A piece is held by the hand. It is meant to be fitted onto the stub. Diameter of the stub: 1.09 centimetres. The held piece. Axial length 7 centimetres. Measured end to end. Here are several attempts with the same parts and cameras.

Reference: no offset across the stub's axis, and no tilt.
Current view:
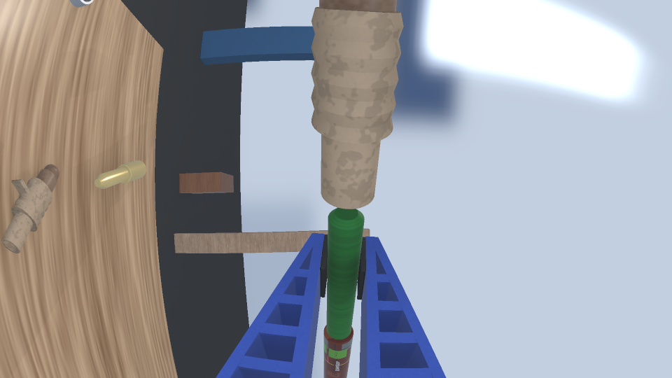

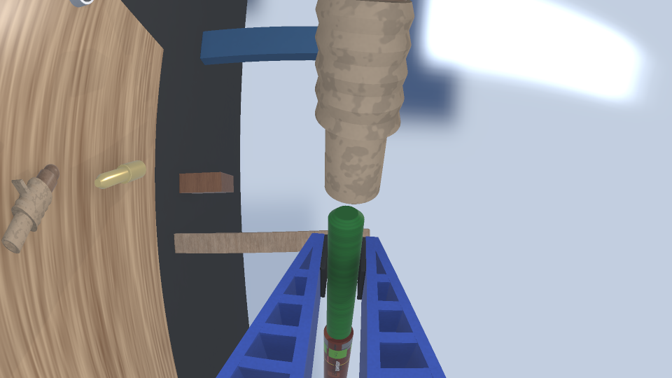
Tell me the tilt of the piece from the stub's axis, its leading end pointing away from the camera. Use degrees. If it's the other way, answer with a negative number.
4
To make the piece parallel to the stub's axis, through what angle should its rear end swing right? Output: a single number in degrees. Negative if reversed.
0
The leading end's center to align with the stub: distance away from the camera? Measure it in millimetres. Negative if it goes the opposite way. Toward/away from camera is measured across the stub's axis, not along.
1
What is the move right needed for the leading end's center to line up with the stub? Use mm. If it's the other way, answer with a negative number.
-1
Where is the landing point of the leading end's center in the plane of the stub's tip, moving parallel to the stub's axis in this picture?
[350, 215]
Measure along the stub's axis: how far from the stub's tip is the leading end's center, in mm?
10 mm

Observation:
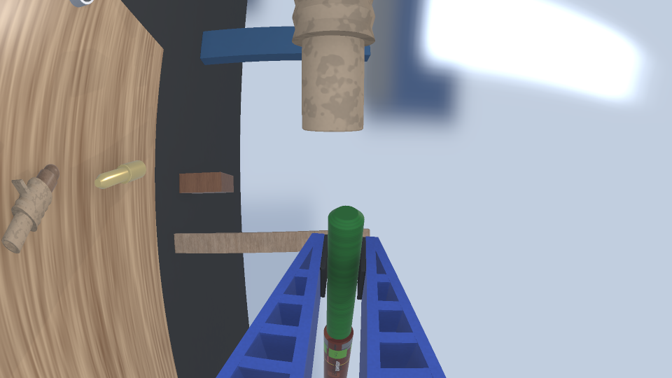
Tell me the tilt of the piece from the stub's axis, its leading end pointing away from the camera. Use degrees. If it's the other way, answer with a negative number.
-19
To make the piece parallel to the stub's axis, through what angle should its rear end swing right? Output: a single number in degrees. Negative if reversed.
2
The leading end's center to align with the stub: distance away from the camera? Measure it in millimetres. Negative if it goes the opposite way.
1
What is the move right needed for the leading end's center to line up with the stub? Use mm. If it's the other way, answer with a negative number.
5
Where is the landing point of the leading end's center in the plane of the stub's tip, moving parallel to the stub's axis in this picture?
[330, 214]
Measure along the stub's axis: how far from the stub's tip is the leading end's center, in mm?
27 mm

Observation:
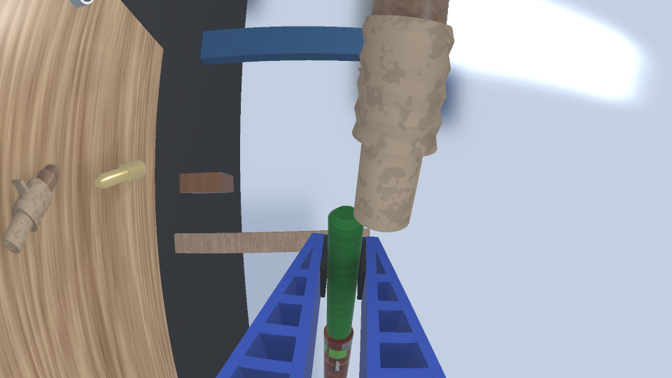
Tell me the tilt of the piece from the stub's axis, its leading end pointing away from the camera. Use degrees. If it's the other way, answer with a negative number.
-9
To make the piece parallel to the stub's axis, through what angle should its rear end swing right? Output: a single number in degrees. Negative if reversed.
-2
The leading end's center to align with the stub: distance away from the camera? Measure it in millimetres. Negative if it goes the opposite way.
7
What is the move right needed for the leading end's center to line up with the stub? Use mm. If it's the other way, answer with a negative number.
-10
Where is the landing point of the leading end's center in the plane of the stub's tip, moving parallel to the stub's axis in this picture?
[379, 232]
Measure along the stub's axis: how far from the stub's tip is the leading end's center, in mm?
6 mm
